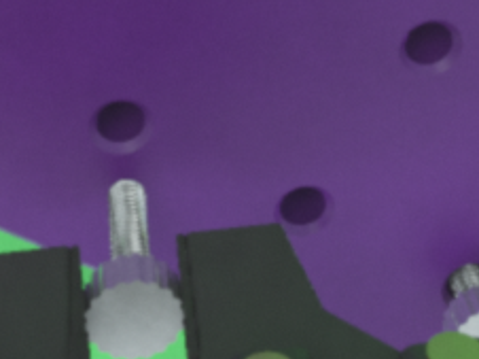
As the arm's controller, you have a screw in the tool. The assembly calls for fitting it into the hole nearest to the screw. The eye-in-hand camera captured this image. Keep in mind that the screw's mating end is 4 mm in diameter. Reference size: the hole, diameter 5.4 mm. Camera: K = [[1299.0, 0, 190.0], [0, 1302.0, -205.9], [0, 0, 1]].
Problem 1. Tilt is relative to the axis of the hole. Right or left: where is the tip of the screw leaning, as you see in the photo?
right
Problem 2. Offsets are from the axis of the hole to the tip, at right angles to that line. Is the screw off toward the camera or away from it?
away
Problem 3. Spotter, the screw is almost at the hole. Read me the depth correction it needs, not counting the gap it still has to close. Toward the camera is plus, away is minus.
+7 mm
